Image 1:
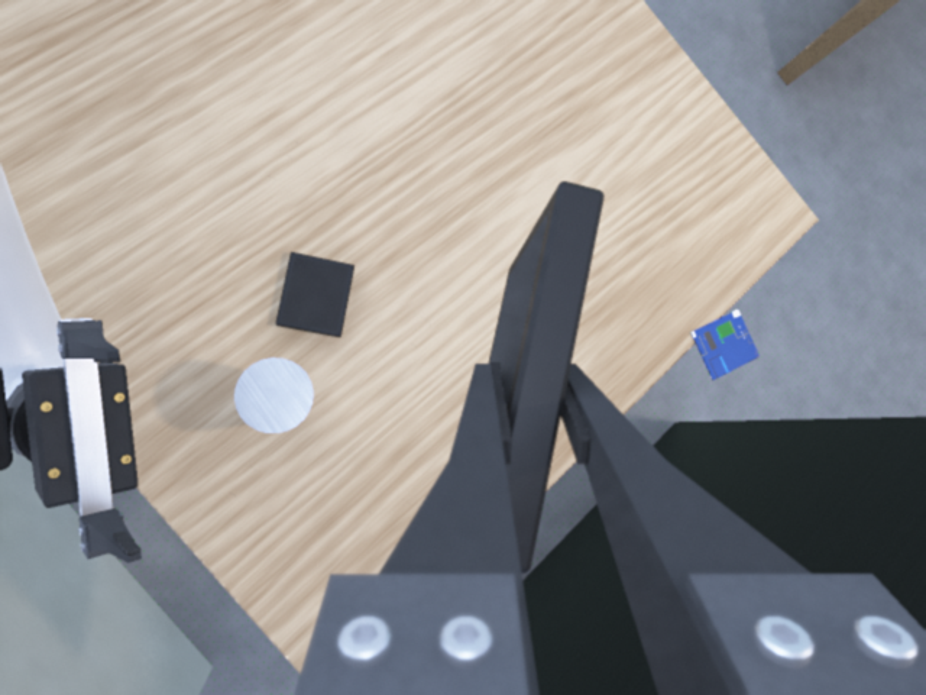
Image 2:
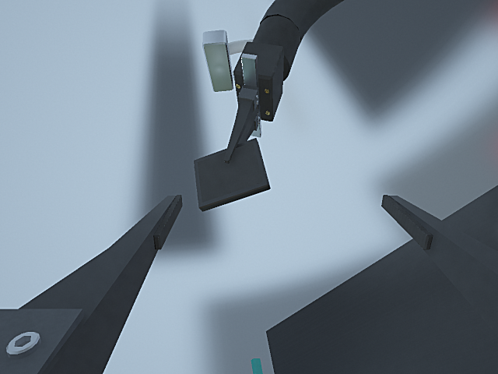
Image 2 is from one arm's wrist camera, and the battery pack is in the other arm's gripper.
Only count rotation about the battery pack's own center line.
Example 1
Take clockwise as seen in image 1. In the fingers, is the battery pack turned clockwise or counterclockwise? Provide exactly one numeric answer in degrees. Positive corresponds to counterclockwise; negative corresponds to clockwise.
-13

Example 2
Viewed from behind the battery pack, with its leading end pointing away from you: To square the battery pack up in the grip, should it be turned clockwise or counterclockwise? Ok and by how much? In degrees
13° counterclockwise

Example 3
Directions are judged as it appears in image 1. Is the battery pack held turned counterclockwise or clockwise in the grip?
clockwise

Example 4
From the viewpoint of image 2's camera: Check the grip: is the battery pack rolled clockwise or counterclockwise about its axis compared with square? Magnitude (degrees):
13° counterclockwise
